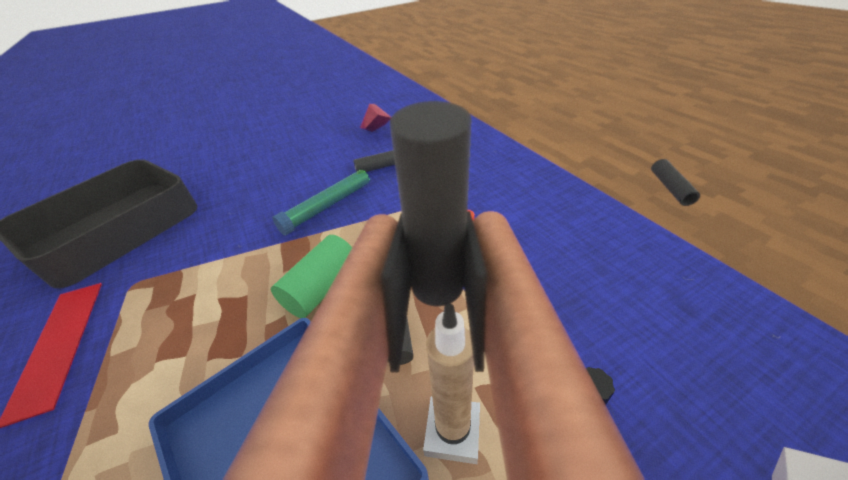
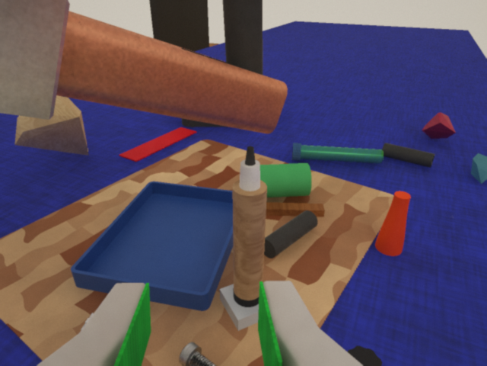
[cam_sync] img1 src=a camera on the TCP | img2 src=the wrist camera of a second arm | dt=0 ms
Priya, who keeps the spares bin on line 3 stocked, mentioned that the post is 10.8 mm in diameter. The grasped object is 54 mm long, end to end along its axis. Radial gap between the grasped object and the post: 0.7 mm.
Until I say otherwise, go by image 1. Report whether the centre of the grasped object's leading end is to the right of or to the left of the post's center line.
left
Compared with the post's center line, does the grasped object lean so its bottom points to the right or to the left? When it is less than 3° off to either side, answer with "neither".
neither
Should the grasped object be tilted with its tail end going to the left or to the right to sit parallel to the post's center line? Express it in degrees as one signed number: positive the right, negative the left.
-1
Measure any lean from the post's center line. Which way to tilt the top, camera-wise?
Away from the camera.
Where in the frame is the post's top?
(449,307)
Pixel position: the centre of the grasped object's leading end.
(437,284)
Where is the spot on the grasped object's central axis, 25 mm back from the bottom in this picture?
(434,225)
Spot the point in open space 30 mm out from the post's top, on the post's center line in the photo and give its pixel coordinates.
(447,239)
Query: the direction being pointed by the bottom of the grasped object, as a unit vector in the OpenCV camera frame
[0.05, 0.69, 0.72]
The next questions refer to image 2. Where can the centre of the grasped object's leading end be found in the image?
(246,122)
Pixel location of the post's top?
(250,147)
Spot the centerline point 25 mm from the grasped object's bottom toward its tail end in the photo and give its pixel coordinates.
(244,69)
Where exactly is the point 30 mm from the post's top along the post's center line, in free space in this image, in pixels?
(251,85)
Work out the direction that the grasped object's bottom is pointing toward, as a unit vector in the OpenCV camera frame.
[0.03, 0.84, 0.54]
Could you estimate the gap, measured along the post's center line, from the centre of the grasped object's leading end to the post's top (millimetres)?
11.7 mm
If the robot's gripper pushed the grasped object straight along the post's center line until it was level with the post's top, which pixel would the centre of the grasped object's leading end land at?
(246,145)
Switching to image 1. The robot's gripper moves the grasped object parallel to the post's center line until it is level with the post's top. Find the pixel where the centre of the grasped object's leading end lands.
(439,308)
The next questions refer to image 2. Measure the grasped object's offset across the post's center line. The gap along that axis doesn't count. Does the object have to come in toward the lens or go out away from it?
in
